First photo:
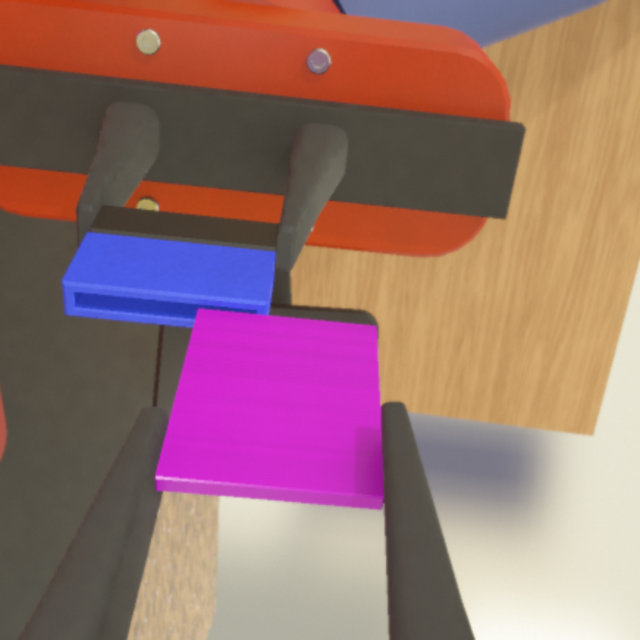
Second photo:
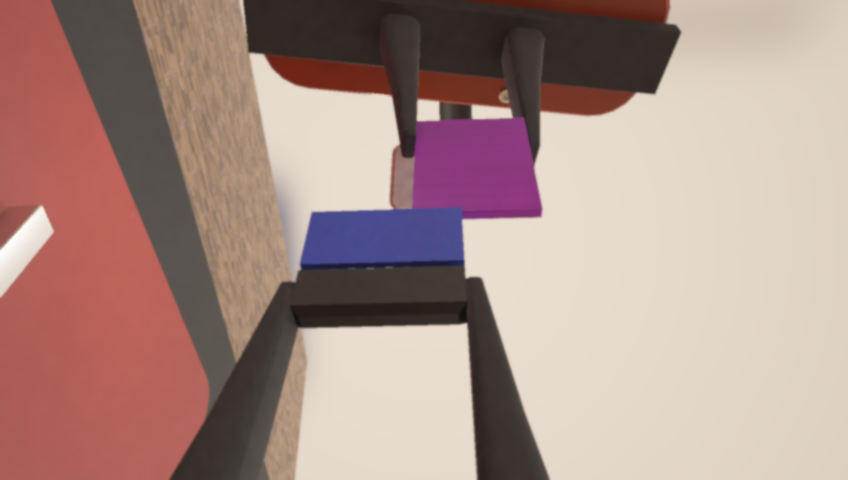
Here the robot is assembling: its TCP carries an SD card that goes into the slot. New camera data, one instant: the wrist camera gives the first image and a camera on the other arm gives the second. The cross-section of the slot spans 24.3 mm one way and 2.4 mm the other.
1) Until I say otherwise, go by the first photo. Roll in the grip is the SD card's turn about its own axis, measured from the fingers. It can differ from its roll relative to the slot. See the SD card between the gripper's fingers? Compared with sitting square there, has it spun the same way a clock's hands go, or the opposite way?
It has spun the same way as a clock's hands, by 8.8°.
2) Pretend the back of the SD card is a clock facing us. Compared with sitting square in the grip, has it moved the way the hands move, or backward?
It has moved the way the hands move, 8.8°.
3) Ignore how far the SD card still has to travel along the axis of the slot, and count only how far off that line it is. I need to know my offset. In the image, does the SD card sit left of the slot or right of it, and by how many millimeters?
Right of it, 16.3 mm
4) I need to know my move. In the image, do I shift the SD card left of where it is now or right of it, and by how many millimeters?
Left of it, 16.3 mm
